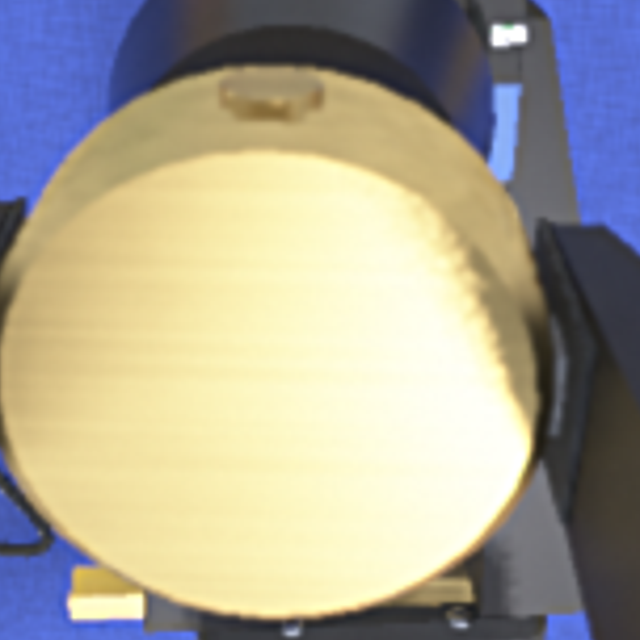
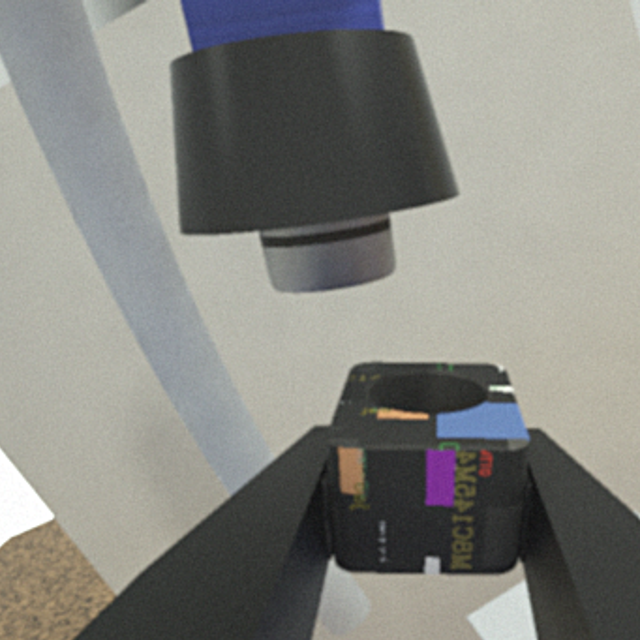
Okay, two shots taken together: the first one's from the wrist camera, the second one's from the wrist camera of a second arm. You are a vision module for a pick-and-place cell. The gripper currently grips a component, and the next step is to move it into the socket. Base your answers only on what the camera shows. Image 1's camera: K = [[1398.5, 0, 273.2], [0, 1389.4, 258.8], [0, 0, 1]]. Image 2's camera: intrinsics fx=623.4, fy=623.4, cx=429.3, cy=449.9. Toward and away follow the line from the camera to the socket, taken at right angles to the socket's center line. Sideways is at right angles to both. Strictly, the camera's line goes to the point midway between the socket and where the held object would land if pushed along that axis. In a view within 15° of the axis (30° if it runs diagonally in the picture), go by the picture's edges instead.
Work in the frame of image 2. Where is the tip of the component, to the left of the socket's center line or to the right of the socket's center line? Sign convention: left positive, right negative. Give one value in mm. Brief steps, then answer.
Tip at (334, 278), socket at (428, 389)
Gap along the axis ≈ 23.1 mm
Pushed straight in, it lands at (340, 387)
Its miss has a component of 87.5 px left
Scale that way ≈ 4.66 px/mm
Offset = 87.5 / 4.66 = 18.8 mm
Final answer: 18.8
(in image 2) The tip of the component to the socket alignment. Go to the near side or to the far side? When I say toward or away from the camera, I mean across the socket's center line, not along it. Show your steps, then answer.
Image 2: tip at (334, 278), socket at (428, 389)
Image 1: tip at (303, 91), socket at (408, 44)
Let g be the gap along the axis, d the offset away from image 2's camera, and s the offset to the right in image 2
s ≈ -18.8 mm
In image 2 it looks 21.7 mm out along the axis: 0.94 g + 0.35 d + 0.03 s = 21.7
In image 1 it looks -1.4 mm out along the axis: 0.33 g - 0.85 d + 0.41 s = -1.4
Solving: g = 23.1 mm, d = 1.6 mm
Final answer: near side
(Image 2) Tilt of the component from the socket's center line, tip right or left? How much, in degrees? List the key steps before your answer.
Tip at (334, 278)
30 mm back along its center line: (304, 108)
If it were straight, that would be at (325, 106)
The difference has a component of 22.2 px left
At about 5.68 px/mm, that's 22.2 / 5.68 = 3.9 mm
Its rear end leans asin(3.9 / 30) = 7° that way, so its tip points right
Final answer: 7 degrees right
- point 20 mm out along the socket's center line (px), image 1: (430, 84)
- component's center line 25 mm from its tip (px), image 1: (296, 153)
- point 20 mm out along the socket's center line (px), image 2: (429, 296)
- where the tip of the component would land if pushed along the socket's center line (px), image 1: (290, 44)
